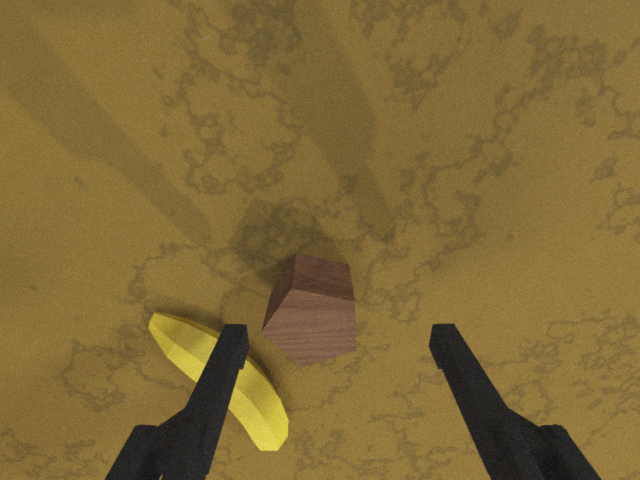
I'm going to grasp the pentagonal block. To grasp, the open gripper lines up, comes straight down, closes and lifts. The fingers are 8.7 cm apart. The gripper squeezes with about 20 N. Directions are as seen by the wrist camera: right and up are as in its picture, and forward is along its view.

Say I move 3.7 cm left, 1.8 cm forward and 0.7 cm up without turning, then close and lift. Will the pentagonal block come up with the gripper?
No

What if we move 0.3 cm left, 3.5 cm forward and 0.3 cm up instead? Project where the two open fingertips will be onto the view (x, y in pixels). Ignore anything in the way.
(257, 312) and (404, 312)

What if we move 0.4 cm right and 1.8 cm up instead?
(256, 297) and (438, 296)

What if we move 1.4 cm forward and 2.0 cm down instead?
(254, 365) and (420, 364)

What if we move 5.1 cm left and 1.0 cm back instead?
(129, 342) and (323, 341)

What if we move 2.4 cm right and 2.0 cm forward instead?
(301, 324) and (462, 323)

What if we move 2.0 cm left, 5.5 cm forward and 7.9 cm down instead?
(237, 430) and (370, 430)
